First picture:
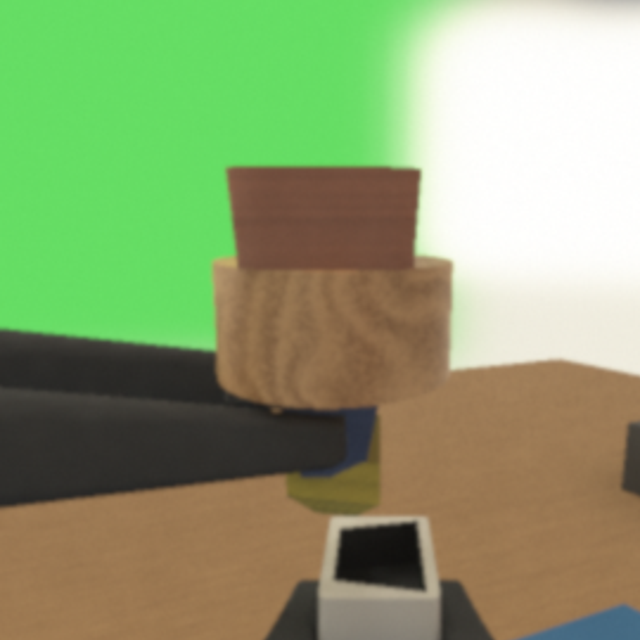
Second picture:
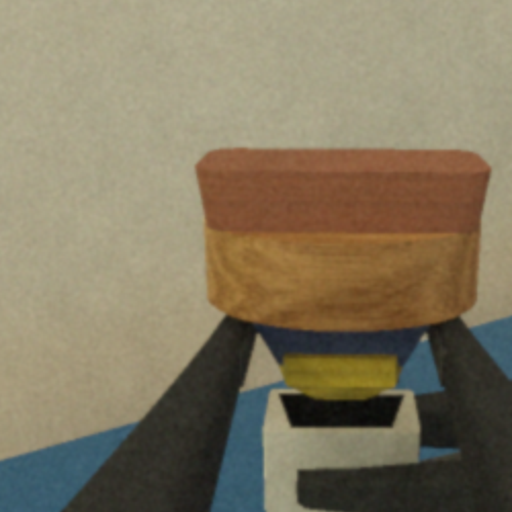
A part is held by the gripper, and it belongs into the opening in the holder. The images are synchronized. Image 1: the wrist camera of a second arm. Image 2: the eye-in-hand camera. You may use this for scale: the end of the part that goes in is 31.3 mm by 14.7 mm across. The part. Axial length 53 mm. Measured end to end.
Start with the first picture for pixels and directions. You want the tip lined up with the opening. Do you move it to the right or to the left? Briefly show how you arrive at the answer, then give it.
Tip at (337, 502), opening at (379, 552)
Gap along the axis ≈ 9.2 mm
Pushed straight in, it lands at (338, 551)
Its miss has a component of 41.2 px to the left
Scale that way ≈ 5.71 px/mm
Offset = 41.2 / 5.71 = 7.2 mm
Answer: Right
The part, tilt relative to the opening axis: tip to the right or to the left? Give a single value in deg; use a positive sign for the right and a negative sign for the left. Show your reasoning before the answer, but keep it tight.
Tip at (337, 502)
50 mm back along its center line: (334, 198)
If it were straight, that would be at (332, 198)
The difference has a component of 1.7 px to the right
At about 6.45 px/mm, that's 1.7 / 6.45 = 0.3 mm
Its back end leans asin(0.3 / 50) = 0° that way
Answer: 0
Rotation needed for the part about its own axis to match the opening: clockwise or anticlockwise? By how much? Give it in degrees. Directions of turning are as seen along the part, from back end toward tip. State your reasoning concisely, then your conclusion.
Across its tip, its midline runs from (318, 502) to (356, 502)
Matched to the opening, that would run from (318, 502) to (356, 502)
So it's rolled about 0°
Answer: 0°
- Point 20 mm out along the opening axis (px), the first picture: (379, 442)
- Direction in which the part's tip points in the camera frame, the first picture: [-0.01, 0.96, 0.28]
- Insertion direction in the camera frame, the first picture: [0.00, 0.96, 0.27]
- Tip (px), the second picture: (340, 391)
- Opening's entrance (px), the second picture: (341, 409)
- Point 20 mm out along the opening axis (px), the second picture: (341, 333)
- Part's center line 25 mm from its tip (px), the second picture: (341, 287)
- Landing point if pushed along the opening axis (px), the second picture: (340, 427)
